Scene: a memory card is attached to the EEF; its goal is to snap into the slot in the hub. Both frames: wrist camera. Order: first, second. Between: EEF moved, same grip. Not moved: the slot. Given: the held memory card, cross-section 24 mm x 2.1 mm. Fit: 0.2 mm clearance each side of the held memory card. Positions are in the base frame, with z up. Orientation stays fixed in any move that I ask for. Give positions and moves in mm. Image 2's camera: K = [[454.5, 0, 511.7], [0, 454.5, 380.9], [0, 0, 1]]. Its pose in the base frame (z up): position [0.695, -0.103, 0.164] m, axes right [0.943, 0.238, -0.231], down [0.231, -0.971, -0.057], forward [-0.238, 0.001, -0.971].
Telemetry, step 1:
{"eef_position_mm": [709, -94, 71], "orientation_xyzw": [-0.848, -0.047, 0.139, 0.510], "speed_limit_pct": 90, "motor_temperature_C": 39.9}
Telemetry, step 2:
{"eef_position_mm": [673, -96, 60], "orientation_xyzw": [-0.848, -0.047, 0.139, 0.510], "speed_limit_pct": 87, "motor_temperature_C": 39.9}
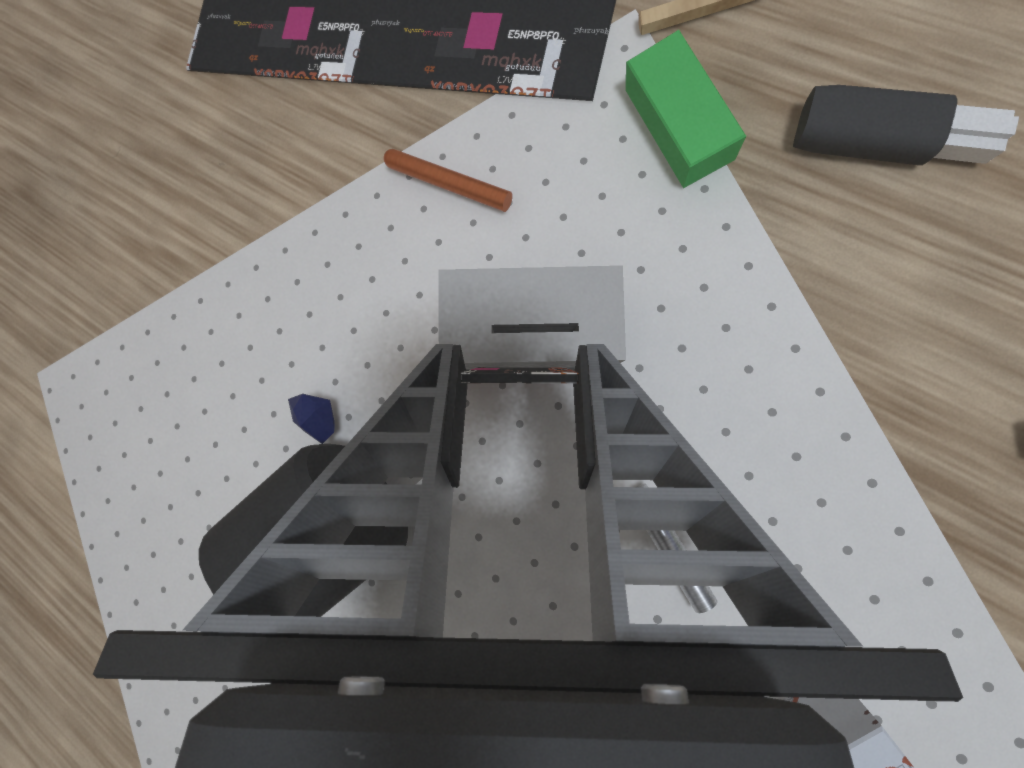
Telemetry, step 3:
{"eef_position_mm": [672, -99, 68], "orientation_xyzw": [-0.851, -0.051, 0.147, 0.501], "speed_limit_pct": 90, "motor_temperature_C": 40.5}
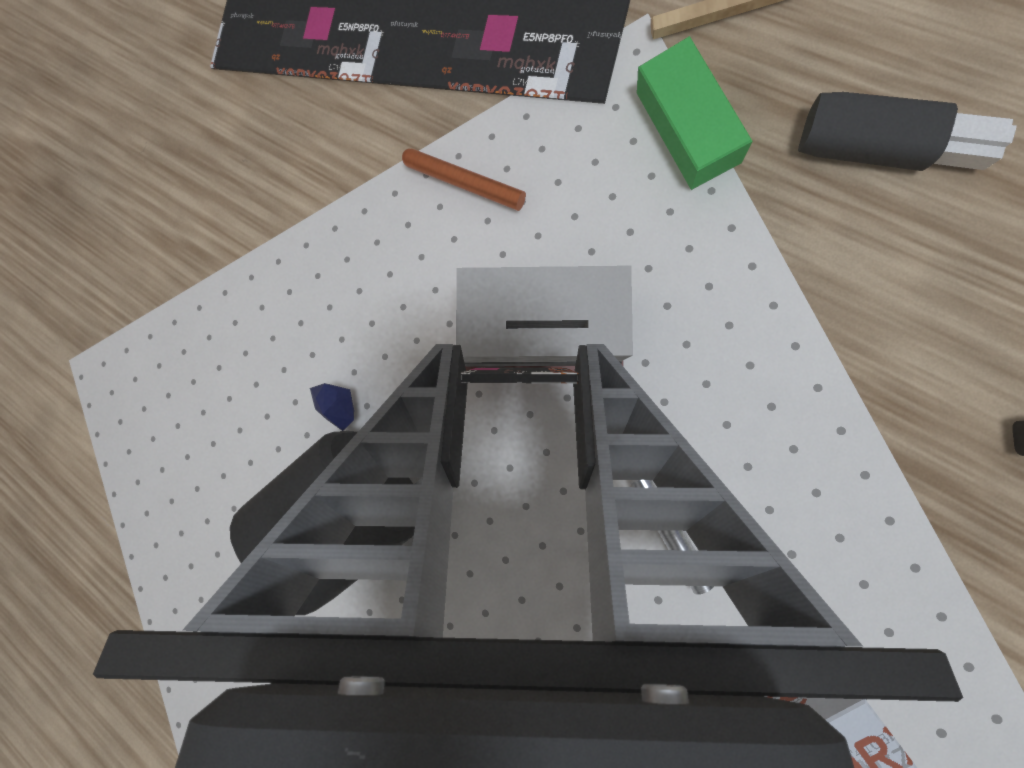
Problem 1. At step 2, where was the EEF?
[673, -96, 60]

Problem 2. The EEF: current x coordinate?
672

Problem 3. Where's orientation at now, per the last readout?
[-0.851, -0.051, 0.147, 0.501]
